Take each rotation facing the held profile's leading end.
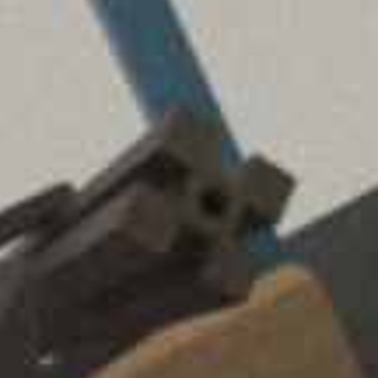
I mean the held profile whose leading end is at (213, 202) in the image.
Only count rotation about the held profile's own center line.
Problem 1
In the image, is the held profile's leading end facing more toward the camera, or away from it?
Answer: toward

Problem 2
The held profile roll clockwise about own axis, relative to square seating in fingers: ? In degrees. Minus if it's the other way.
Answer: -31.5

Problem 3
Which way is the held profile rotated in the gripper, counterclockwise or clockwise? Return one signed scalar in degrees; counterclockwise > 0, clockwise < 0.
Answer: 31.5
